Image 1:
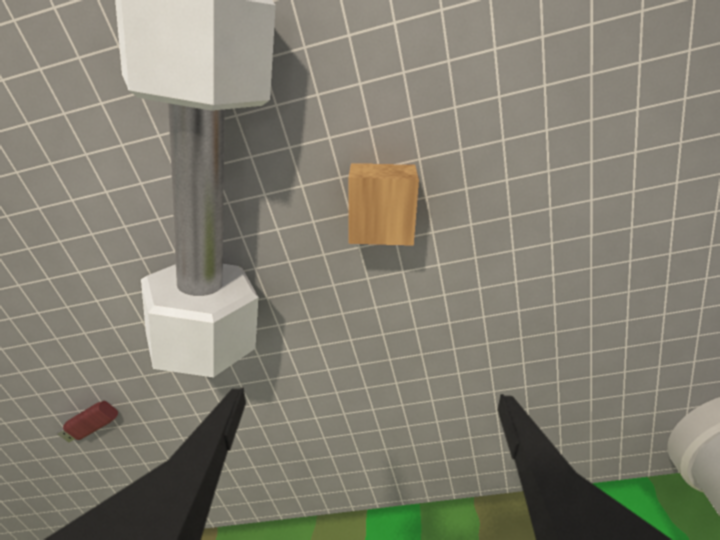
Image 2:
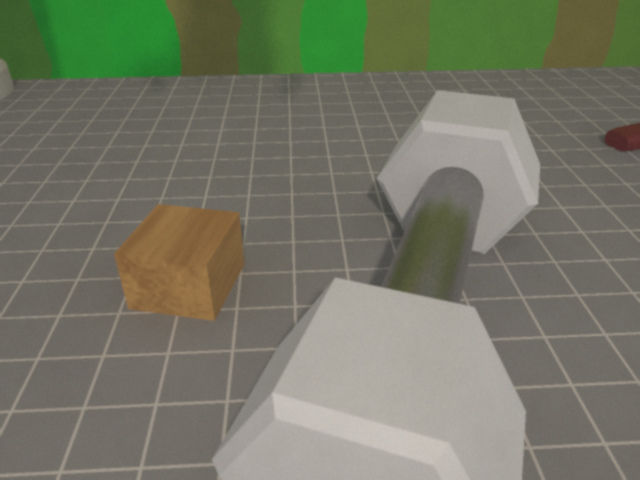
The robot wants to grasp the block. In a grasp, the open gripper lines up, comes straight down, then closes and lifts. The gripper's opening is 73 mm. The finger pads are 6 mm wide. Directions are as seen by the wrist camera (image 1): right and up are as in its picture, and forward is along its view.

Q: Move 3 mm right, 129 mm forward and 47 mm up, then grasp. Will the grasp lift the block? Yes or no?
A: No

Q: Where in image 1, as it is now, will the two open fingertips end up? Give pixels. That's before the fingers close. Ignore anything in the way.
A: (307, 250) and (435, 252)

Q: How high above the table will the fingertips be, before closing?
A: 8 mm

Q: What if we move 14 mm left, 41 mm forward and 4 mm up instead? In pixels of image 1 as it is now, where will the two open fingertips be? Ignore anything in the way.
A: (236, 355) and (428, 360)

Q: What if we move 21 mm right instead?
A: (317, 395) and (571, 401)
